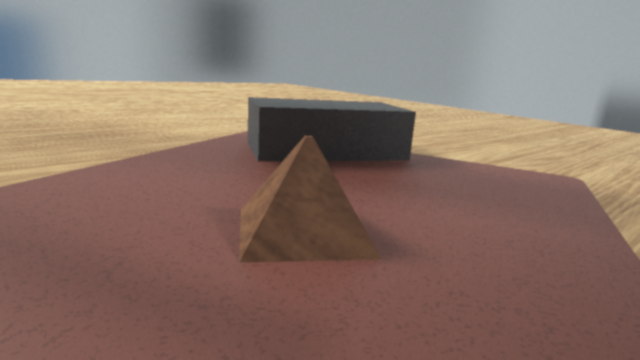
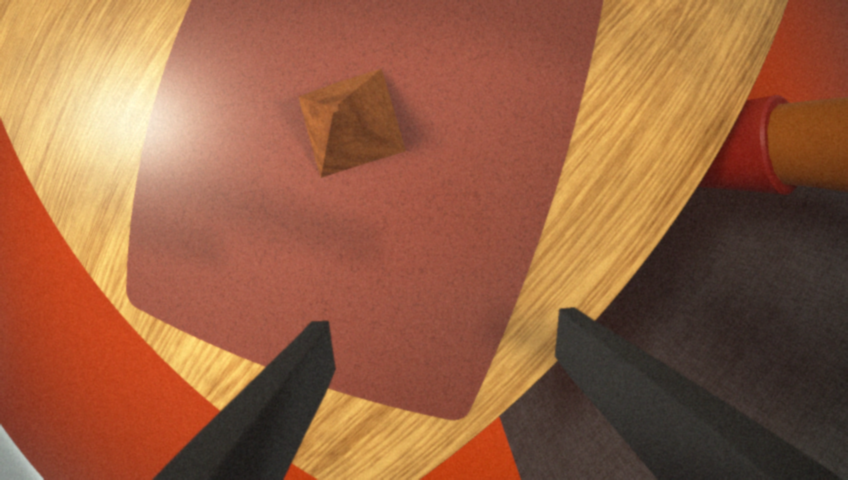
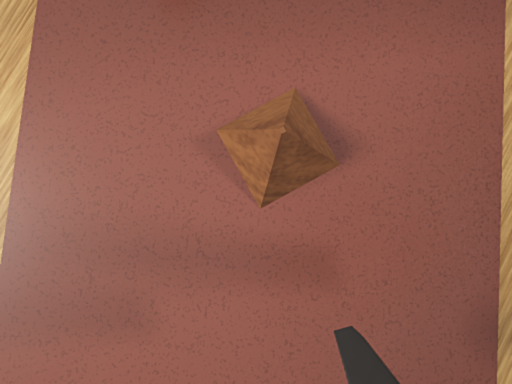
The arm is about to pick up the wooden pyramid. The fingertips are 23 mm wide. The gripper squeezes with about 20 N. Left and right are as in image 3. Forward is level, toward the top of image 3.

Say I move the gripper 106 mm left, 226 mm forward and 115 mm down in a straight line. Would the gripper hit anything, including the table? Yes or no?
Yes
